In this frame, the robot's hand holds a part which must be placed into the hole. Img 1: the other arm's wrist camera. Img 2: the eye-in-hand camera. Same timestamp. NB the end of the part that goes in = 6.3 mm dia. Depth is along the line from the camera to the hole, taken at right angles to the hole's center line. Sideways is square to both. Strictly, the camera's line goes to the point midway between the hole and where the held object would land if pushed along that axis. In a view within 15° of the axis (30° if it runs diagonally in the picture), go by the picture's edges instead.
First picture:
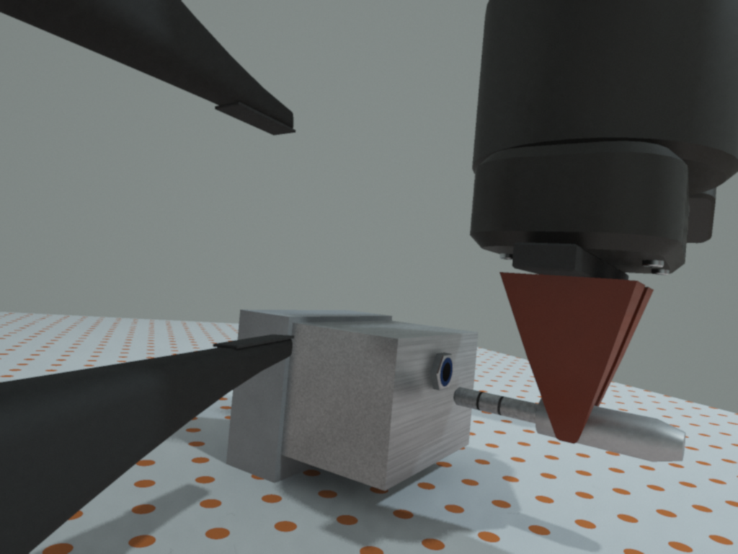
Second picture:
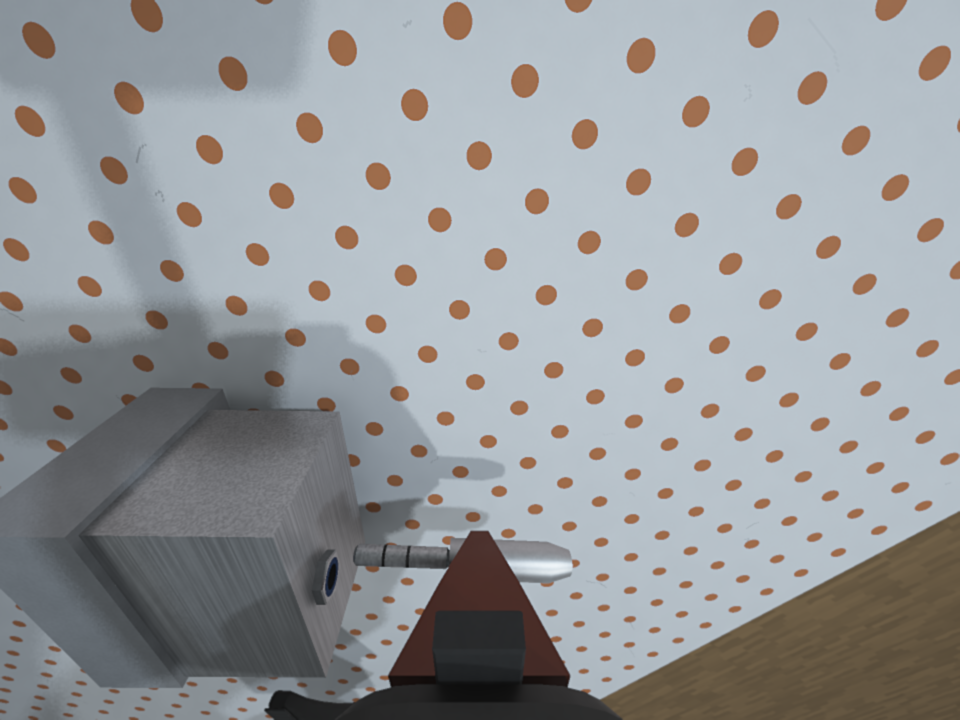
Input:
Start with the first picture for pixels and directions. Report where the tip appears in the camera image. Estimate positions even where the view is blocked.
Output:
(456, 395)
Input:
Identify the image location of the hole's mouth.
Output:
(446, 371)
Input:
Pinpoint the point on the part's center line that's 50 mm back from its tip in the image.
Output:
(609, 429)
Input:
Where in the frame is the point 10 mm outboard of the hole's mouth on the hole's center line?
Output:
(472, 376)
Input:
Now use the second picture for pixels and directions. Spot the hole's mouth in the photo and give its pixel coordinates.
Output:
(331, 576)
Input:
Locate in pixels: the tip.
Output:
(355, 554)
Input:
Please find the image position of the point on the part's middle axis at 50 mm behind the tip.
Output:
(511, 560)
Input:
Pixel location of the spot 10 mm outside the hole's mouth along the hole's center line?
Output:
(365, 576)
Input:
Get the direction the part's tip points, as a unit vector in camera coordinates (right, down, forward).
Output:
[-1.00, -0.06, -0.04]
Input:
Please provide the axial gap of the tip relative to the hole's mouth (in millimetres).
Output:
4.7 mm
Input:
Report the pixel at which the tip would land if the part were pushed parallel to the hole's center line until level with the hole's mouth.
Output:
(340, 554)
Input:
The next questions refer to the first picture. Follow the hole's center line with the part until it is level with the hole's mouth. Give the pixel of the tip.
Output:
(444, 392)
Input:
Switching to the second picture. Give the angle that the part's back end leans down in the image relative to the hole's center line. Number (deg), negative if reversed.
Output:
1
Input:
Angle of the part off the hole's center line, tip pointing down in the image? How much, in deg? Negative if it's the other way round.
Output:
-1
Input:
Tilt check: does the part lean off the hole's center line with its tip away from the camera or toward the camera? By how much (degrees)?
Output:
Toward, 3°
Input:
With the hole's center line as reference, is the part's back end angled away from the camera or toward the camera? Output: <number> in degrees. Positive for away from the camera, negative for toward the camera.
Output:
3
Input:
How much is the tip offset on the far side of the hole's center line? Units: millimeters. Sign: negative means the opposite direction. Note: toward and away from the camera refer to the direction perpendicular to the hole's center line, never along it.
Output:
4.5
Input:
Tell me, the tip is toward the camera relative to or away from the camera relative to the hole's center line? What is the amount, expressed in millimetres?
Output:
Away, 4.5 mm
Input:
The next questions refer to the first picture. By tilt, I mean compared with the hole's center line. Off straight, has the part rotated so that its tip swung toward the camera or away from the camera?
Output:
Away from the camera
